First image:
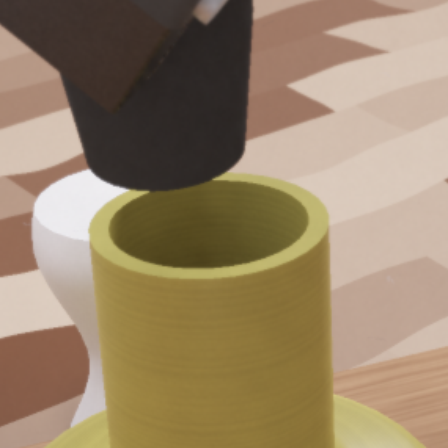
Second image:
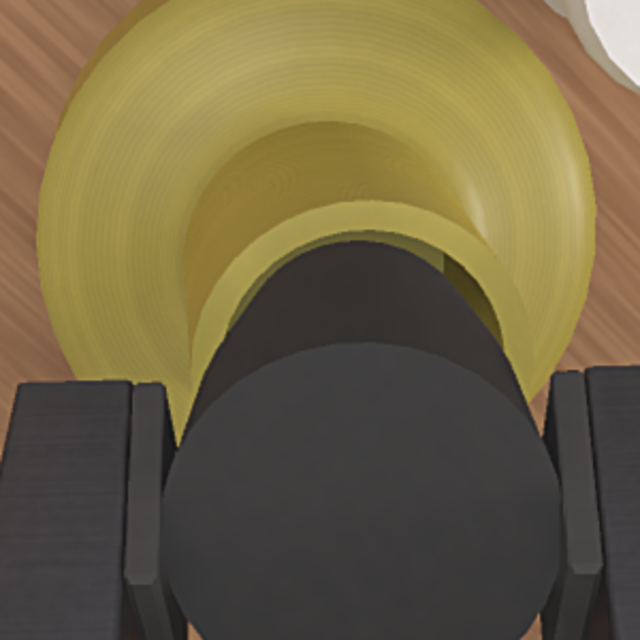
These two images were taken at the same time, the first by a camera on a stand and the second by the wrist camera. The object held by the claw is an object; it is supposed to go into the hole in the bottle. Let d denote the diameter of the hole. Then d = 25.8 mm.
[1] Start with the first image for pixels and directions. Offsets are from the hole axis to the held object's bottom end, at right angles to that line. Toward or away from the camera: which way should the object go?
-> Toward the camera
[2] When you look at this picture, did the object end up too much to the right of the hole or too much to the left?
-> left
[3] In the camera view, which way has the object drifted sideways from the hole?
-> To the left
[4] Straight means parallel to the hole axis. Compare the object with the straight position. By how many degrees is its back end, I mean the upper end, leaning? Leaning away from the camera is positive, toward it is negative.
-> -5°
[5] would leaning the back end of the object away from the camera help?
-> yes
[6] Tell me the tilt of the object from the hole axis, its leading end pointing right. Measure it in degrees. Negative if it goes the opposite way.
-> 2
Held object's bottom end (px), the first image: [166, 150]
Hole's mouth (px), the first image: [208, 222]
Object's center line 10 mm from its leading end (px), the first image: [157, 79]
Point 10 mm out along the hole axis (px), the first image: [204, 150]
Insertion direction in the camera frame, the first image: [0.04, 0.90, 0.44]
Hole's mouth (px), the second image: [363, 370]
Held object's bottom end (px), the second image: [356, 357]
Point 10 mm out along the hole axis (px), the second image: [376, 407]
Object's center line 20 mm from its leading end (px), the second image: [359, 444]
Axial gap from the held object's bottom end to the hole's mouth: 0.010 m
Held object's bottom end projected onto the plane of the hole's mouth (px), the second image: [344, 322]
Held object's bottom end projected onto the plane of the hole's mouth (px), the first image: [171, 222]
